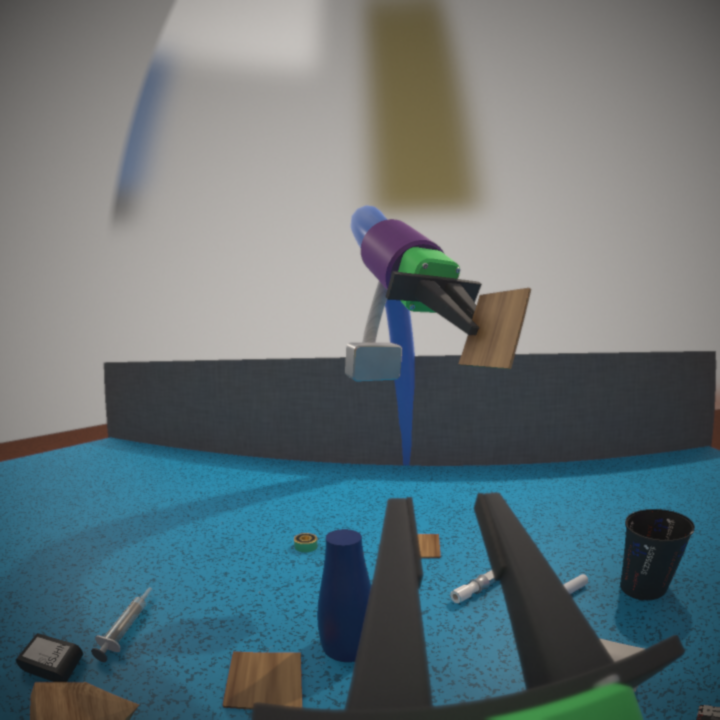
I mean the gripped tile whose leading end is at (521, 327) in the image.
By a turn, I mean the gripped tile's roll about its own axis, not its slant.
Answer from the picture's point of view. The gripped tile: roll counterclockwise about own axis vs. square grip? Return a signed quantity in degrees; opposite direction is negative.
-22

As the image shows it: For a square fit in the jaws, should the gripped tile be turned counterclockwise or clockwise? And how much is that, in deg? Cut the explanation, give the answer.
Counterclockwise, 22°

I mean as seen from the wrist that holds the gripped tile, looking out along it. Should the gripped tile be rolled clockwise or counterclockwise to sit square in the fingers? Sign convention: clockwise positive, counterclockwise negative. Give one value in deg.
22

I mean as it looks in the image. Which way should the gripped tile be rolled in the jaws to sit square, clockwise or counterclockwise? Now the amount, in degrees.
Counterclockwise, 22°
